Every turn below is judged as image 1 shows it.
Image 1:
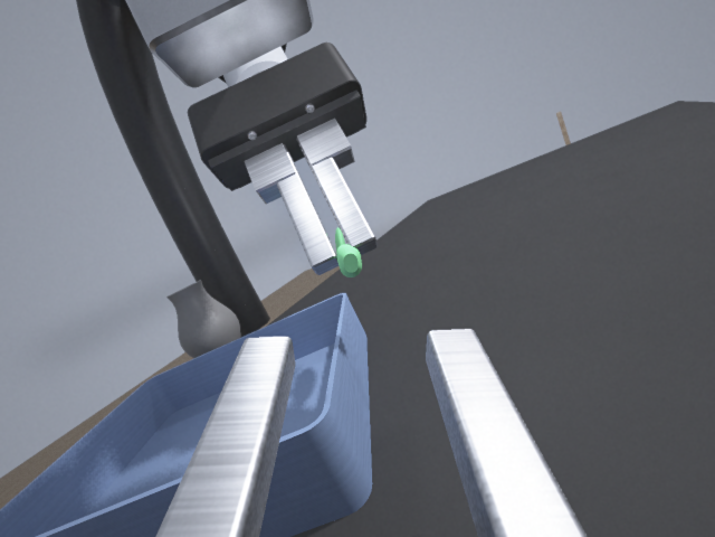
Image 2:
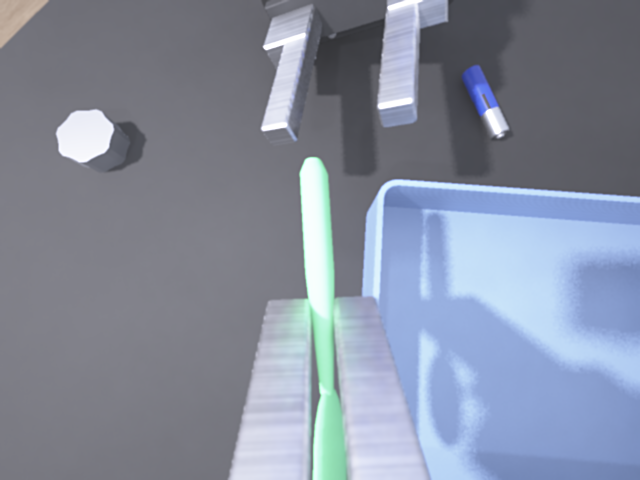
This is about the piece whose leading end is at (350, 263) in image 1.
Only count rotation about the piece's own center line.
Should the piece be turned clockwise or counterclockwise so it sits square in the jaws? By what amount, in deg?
Counterclockwise, 16.6 deg
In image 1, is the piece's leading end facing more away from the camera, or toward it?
Toward
